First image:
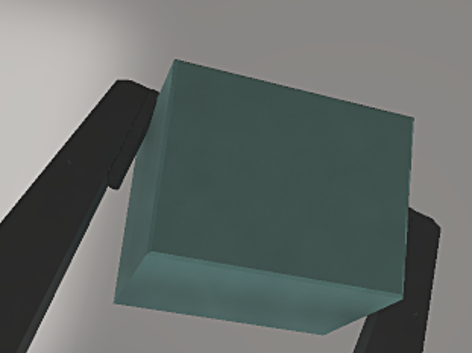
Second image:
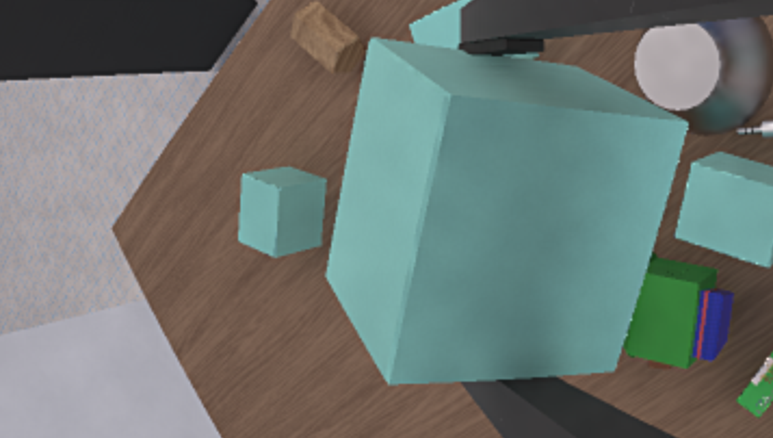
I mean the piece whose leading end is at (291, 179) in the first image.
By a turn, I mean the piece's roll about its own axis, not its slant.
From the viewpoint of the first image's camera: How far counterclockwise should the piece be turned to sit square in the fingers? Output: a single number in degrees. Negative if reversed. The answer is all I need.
-16

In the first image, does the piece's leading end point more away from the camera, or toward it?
toward

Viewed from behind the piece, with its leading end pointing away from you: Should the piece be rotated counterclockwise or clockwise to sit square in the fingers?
counterclockwise

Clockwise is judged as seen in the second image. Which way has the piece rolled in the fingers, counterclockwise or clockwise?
clockwise

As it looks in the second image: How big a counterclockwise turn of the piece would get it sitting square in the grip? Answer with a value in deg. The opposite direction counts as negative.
+16
